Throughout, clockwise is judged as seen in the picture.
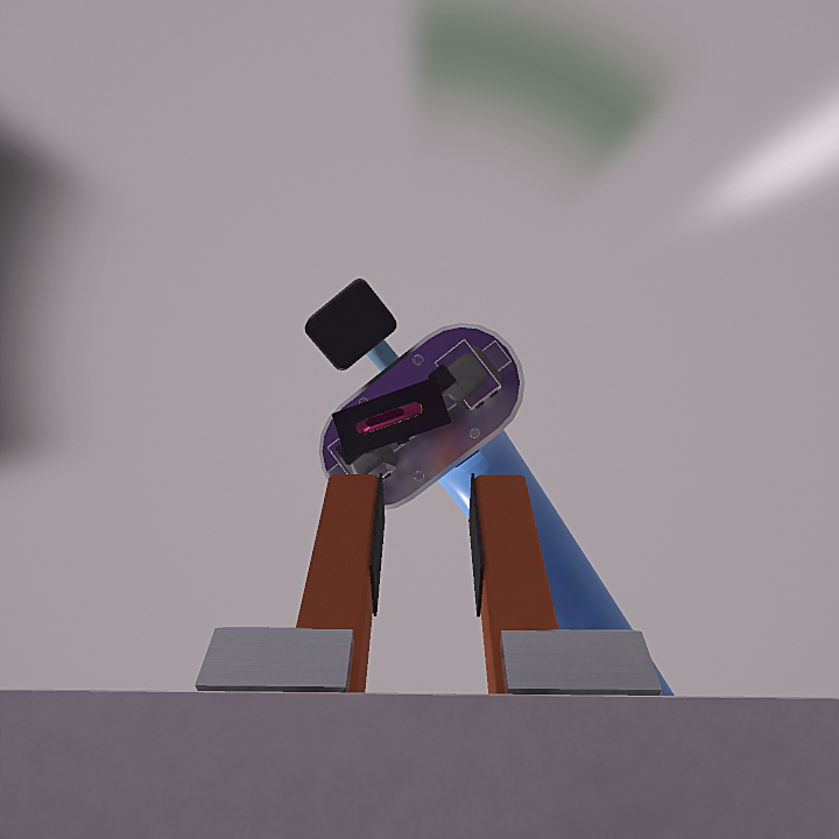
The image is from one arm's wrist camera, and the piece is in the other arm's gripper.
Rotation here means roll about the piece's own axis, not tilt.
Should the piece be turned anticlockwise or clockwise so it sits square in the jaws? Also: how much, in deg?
Anticlockwise, 19°
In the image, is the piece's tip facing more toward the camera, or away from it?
Toward
